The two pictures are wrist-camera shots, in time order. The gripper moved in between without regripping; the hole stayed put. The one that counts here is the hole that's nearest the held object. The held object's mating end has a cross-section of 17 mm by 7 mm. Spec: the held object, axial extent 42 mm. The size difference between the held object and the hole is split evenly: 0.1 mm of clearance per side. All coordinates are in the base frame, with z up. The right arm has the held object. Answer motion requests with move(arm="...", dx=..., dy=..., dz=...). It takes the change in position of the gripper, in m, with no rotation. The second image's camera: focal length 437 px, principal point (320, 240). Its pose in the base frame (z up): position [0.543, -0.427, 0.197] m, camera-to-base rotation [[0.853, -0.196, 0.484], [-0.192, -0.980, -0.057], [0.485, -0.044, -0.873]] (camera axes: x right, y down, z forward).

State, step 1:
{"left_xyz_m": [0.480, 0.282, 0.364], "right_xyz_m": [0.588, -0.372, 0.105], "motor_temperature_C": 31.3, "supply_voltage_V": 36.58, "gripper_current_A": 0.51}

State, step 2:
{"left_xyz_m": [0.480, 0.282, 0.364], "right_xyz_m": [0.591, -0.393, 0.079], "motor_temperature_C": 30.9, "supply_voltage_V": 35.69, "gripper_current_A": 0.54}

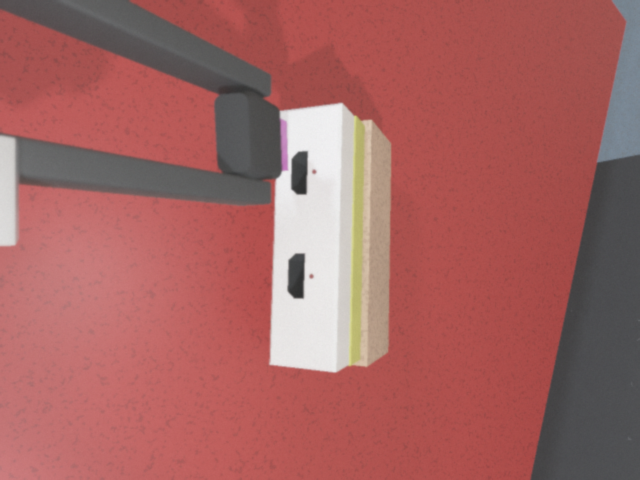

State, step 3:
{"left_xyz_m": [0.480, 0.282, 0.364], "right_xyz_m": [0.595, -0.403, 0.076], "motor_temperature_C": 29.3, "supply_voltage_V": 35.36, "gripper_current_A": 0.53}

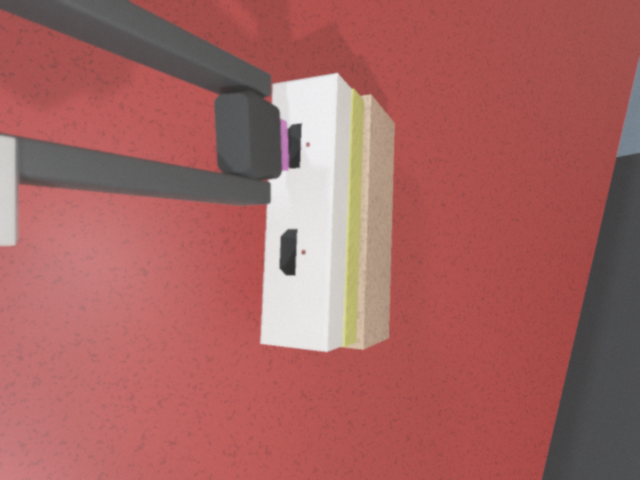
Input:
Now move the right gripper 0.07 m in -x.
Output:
move(arm="right", dx=-0.070, dy=0.000, dz=0.000)
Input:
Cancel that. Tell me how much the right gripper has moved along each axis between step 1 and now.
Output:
[0.007, -0.031, -0.029]
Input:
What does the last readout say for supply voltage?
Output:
35.36 V
